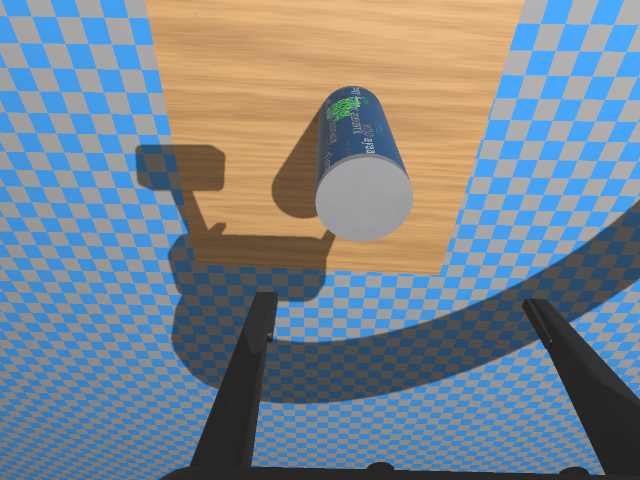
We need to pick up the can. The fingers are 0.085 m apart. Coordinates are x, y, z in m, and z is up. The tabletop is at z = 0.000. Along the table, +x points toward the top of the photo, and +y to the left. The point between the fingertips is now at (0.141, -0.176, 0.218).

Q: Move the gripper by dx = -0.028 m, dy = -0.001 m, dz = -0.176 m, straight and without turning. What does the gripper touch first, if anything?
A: The can

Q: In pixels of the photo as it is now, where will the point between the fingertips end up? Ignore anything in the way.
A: (361, 159)

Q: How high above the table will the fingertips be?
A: 0.043 m
